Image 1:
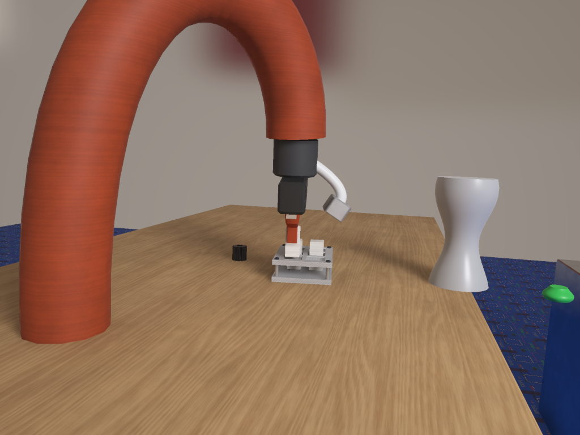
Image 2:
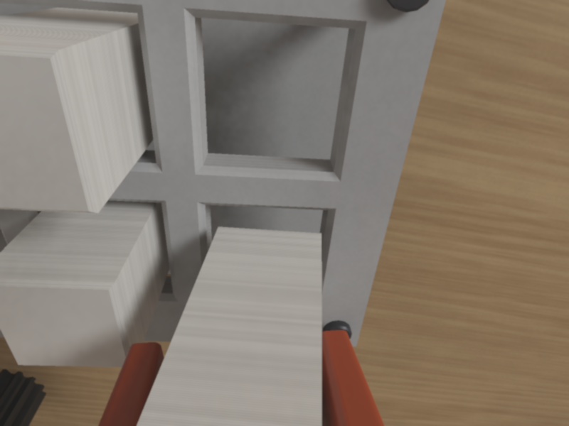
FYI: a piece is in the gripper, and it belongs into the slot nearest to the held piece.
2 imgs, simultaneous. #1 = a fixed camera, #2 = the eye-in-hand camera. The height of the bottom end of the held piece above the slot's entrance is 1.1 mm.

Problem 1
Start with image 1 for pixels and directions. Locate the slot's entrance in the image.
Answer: (293, 257)

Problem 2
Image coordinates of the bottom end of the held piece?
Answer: (292, 256)

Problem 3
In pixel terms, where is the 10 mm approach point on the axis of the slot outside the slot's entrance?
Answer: (293, 249)

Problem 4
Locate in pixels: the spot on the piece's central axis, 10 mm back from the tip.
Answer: (292, 249)

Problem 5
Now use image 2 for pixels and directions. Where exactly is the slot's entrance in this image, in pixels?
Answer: (264, 259)

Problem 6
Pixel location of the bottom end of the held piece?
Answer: (270, 267)

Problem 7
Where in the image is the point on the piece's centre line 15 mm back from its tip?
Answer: (259, 327)

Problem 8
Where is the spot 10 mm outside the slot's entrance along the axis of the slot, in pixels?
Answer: (263, 296)

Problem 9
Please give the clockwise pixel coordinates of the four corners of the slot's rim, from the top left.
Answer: (204, 208), (328, 213), (315, 302), (209, 298)

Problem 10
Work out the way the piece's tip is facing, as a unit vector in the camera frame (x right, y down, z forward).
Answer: [0.08, -0.54, 0.84]

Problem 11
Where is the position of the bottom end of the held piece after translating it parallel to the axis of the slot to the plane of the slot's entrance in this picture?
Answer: (270, 263)

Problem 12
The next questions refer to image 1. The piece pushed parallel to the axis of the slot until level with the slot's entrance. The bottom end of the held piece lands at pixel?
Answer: (292, 257)

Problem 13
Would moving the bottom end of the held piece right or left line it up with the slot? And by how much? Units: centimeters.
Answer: 0.1 cm right

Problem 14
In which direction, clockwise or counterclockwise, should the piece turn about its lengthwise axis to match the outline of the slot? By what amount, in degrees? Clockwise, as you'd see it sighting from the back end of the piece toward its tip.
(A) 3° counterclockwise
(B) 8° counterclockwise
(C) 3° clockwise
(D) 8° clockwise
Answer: C

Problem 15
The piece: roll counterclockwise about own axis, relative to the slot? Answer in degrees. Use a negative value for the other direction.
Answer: 3

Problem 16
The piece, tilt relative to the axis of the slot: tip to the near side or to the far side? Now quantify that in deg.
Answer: 6° to the near side

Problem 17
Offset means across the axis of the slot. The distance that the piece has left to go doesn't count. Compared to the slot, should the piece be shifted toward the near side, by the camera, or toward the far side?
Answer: Toward the far side, 1 mm.

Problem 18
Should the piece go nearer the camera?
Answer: No

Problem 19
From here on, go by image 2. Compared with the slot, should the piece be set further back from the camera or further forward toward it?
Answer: Further forward

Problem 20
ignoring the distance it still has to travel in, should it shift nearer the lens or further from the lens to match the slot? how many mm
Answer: nearer the lens, 1 mm

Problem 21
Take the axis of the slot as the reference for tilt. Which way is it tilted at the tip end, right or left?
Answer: right
